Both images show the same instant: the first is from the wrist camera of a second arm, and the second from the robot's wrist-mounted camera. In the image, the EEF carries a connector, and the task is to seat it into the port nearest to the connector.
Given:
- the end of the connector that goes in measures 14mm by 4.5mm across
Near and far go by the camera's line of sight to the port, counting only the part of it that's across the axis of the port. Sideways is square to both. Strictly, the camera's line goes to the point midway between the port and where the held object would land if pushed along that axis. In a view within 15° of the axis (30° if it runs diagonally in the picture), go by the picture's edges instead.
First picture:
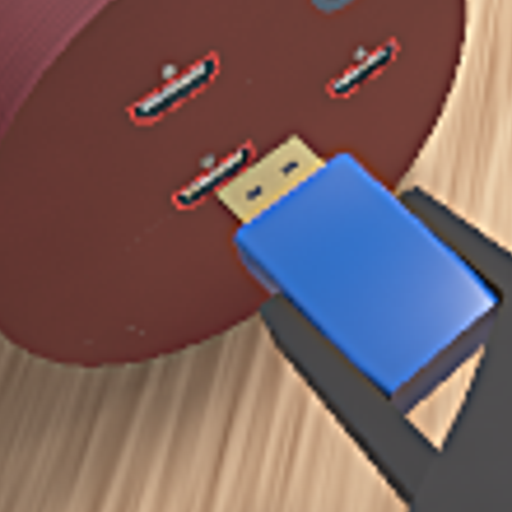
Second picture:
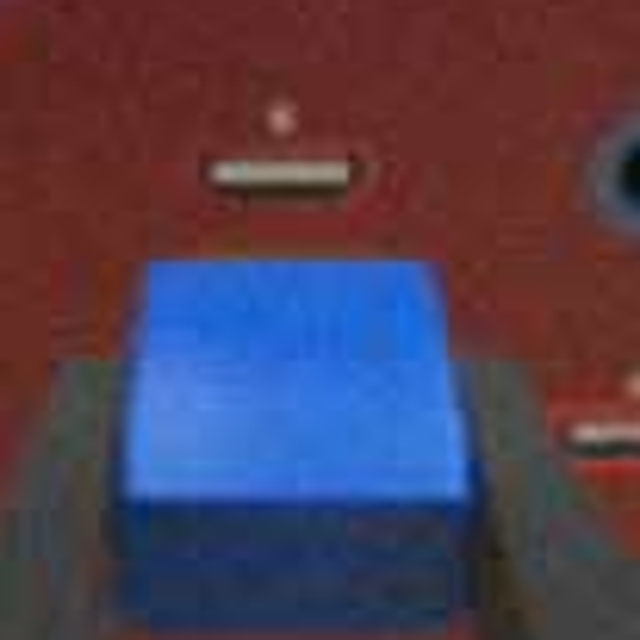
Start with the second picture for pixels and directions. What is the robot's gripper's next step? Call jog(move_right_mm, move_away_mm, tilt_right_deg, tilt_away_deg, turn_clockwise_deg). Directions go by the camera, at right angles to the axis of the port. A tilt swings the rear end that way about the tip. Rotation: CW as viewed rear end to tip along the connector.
jog(0.1, -0.1, 0, 0, 0)

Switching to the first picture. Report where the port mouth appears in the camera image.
(177, 91)

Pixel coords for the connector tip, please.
(258, 171)

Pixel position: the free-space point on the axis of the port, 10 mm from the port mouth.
(213, 127)

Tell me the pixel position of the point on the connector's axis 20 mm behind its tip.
(341, 253)

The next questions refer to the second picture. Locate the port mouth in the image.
(280, 175)

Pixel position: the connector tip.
(284, 271)

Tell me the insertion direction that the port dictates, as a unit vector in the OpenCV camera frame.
[0.00, -0.32, 0.95]

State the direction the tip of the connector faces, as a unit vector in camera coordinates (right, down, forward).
[0.01, -0.32, 0.95]

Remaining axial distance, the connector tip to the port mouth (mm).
22 mm

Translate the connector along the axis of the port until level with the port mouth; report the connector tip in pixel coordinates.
(280, 176)

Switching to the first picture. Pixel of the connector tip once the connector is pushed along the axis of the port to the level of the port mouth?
(176, 91)
